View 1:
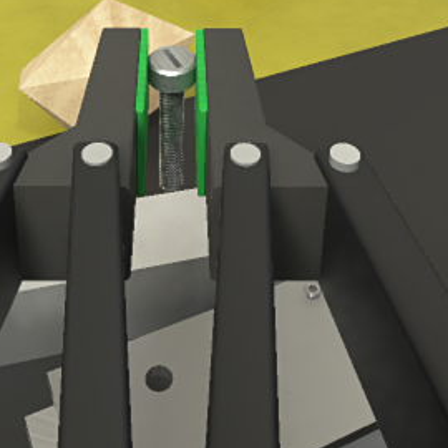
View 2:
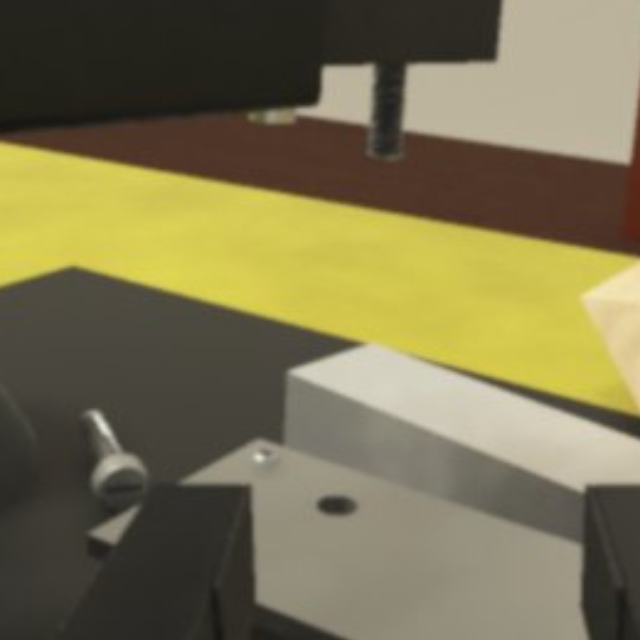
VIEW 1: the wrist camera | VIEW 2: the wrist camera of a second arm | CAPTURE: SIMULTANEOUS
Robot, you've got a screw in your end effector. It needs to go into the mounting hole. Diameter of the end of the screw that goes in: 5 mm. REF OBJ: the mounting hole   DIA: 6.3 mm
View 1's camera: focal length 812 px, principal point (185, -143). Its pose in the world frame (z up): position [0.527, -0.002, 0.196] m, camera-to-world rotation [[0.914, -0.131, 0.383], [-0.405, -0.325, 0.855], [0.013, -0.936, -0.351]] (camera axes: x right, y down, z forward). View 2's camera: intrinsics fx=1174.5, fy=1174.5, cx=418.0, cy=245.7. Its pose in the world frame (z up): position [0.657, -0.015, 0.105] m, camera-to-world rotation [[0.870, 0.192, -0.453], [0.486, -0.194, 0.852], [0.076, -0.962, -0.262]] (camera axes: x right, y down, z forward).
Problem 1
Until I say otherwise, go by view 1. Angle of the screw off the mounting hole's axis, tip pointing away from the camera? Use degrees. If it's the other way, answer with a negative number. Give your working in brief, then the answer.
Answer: If it were straight, the screw would be seen about 48° from end-on
It's seen about 48° from end-on
Its top leans 48 - 48 = 0°
So: 0

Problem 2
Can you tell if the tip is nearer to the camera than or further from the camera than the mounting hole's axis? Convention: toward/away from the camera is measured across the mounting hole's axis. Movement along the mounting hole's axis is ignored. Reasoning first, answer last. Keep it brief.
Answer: View 1: tip at (171, 183), mounting hole at (159, 378)
View 2: tip at (384, 154), mounting hole at (337, 505)
Let g be the gap along the axis, d the offset away from view 1's camera, and s the offset to the right in view 1
s ≈ 2.4 mm
In view 1 it looks 33.4 mm out along the axis: 0.6 g + 0.8 d - 0.01 s = 33.4
In view 2 it looks 46.3 mm out along the axis: 0.88 g + 0.27 d - 0.38 s = 46.3
Solving: g = 53.0 mm, d = 2.0 mm
So: further

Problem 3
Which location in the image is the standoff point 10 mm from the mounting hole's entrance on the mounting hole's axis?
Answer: (159, 346)

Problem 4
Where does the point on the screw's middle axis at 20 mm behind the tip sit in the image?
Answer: (171, 102)

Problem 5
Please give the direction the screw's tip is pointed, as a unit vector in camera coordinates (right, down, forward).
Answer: [-0.01, 0.94, 0.35]

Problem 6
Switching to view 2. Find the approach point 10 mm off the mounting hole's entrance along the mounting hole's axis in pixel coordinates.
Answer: (341, 443)

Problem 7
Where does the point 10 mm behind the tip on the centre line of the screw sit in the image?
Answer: (389, 80)

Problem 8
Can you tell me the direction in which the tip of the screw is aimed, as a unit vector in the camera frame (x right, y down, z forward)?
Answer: [-0.07, 0.96, 0.26]

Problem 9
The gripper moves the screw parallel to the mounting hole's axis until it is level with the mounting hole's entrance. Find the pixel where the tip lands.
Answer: (360, 508)

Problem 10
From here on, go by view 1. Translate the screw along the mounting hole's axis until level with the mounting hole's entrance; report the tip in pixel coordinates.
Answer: (169, 368)
